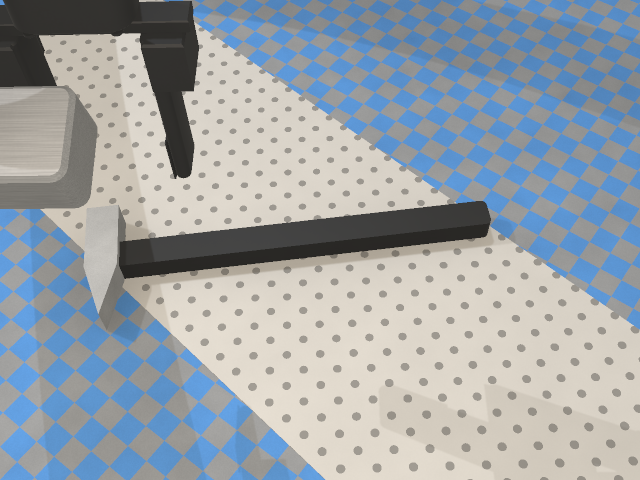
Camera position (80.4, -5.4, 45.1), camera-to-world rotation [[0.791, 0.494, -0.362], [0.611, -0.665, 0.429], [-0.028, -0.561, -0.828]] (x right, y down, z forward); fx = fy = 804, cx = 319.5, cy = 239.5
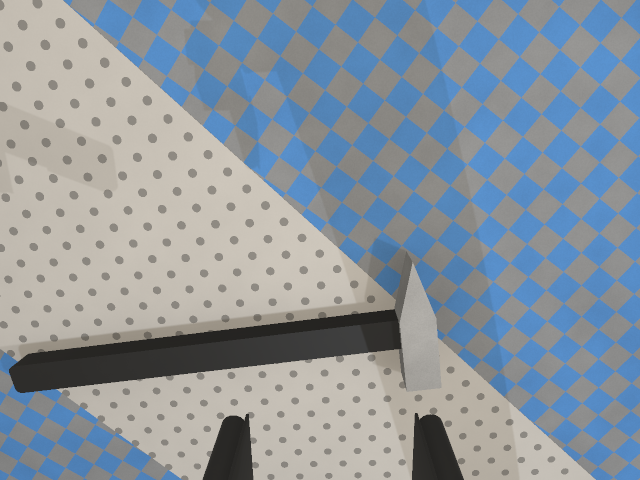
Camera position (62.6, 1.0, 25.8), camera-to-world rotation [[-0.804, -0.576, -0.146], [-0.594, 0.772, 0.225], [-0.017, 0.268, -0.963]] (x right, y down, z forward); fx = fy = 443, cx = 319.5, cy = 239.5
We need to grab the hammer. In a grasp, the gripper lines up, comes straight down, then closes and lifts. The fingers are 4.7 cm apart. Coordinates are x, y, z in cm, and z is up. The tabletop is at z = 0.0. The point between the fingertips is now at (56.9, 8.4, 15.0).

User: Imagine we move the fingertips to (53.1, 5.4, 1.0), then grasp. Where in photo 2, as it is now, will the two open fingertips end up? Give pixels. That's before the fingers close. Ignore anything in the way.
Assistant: (371, 276) and (451, 276)

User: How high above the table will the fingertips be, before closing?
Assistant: 1.0 cm

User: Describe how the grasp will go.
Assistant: It's held firmly, and lifts cleanly.
